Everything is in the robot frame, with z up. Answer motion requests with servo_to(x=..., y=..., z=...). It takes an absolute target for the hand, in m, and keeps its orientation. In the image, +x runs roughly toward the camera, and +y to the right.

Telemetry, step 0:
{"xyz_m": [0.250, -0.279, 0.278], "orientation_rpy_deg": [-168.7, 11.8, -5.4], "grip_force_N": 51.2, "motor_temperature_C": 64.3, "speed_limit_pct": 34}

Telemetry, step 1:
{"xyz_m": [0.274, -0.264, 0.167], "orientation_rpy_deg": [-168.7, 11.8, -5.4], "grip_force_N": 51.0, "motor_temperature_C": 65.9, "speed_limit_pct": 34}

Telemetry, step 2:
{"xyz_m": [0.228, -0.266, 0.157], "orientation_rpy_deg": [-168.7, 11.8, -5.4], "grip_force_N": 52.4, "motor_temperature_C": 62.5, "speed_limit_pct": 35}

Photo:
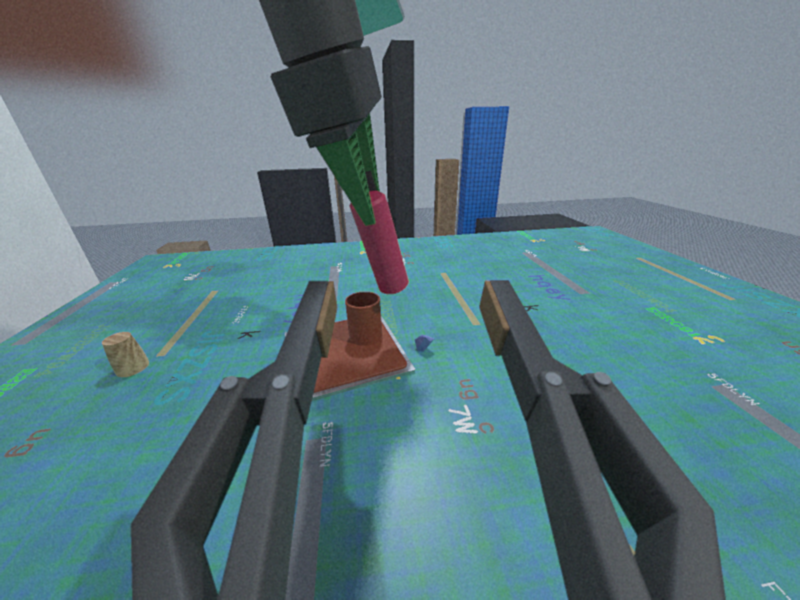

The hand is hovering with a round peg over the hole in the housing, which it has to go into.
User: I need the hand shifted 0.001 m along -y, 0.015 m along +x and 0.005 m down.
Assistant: servo_to(x=0.243, y=-0.267, z=0.152)
